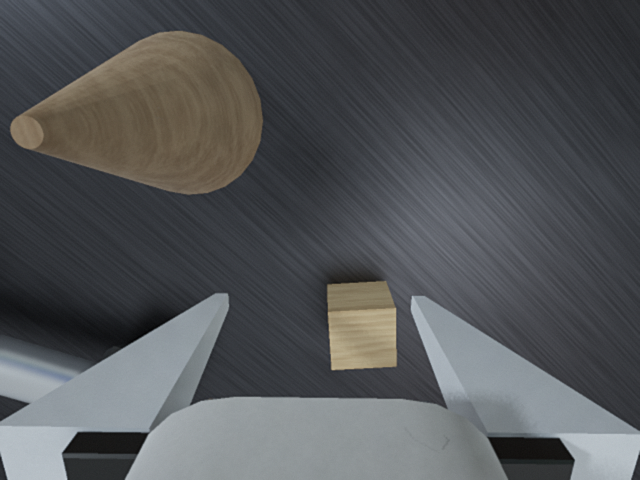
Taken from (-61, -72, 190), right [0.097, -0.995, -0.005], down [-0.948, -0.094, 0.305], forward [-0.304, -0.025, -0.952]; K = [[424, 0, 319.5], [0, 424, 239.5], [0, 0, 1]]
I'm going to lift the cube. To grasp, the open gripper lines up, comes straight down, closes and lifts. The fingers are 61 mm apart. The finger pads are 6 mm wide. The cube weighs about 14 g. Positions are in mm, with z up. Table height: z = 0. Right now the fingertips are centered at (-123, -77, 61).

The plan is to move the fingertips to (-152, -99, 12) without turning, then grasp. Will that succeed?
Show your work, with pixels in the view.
Open fingertips: (297, 313) and (427, 315)
Their height above the table: 12 mm
Way in: clear.
The fingers overlap it by 17 mm from their tips.
Width at the pads: 28 mm
Once gripped, the pads press on it head-on.
Weight: about 14 g
Center of mass: (360, 323), 3 mm horizontally from the middle of where it's gripped
The pads can hold that.
Answer: Yes
